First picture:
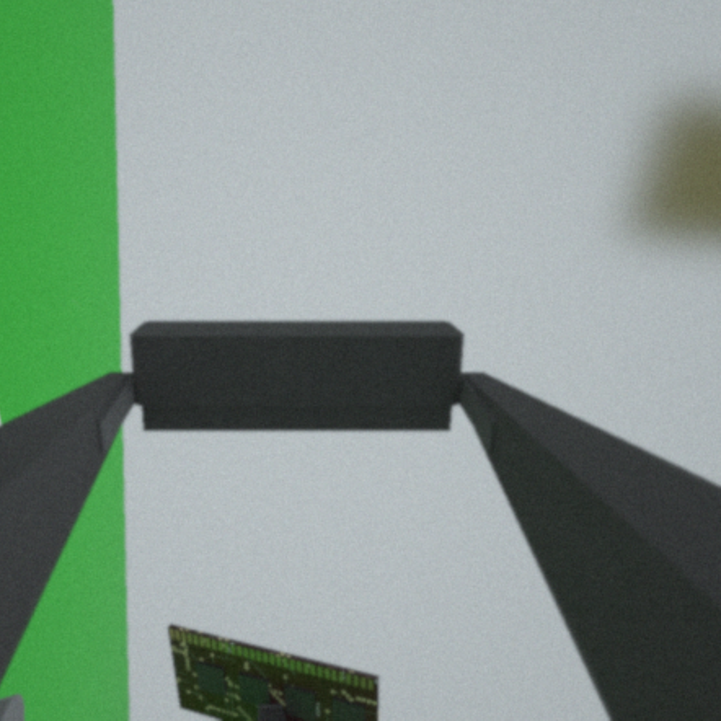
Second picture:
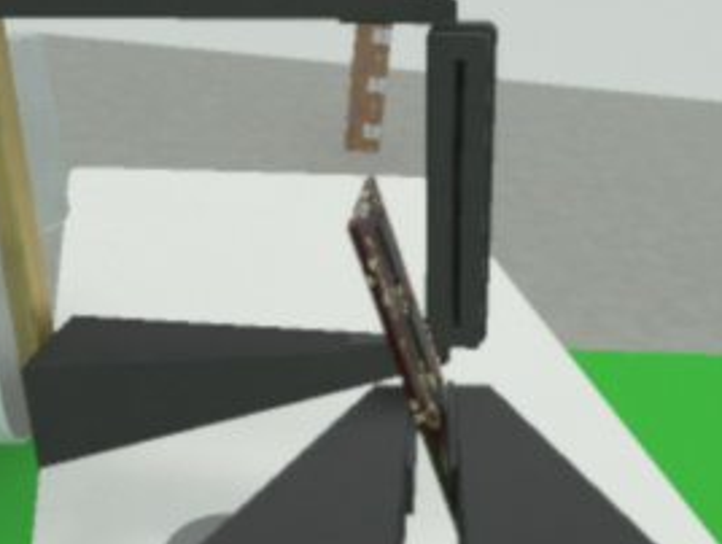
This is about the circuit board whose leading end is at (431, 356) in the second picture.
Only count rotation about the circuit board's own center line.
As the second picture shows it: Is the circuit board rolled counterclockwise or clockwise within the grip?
Counterclockwise
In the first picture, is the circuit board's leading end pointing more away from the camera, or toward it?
Toward
